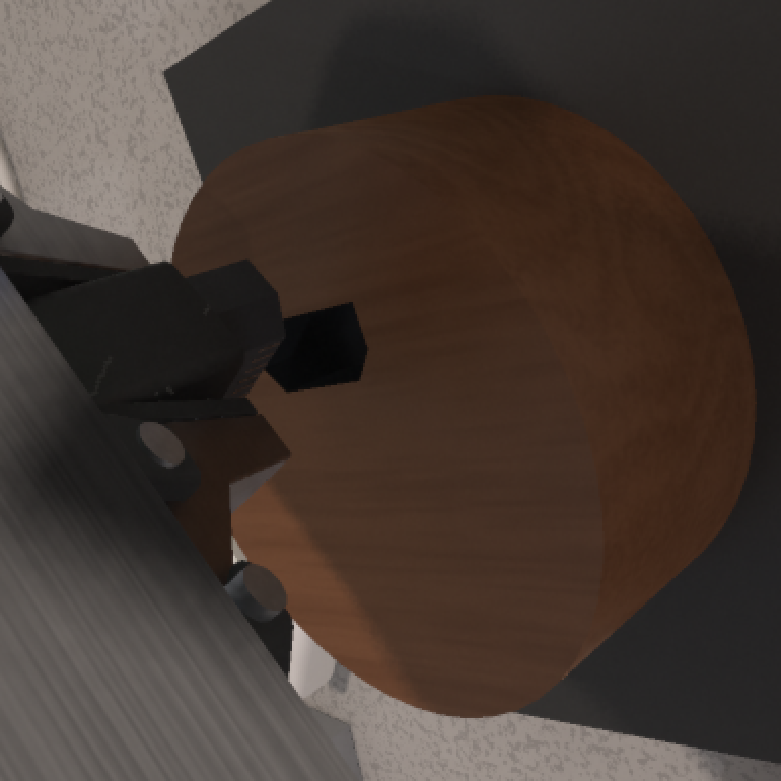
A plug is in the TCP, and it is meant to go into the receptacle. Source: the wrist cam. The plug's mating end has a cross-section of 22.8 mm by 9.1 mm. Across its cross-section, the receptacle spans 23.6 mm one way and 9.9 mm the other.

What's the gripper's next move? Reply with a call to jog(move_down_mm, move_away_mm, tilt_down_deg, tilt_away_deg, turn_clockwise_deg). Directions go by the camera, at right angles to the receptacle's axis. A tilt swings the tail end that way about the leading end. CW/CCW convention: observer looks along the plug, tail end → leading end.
jog(3.6, 2.6, -1, 9, 31)
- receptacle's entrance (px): (309, 351)
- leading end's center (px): (236, 349)
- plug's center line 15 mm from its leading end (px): (135, 389)
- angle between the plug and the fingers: 23°
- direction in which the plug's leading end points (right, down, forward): [0.53, -0.31, 0.79]
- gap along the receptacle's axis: 12 mm
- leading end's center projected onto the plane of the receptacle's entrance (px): (309, 321)
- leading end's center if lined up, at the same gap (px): (236, 381)
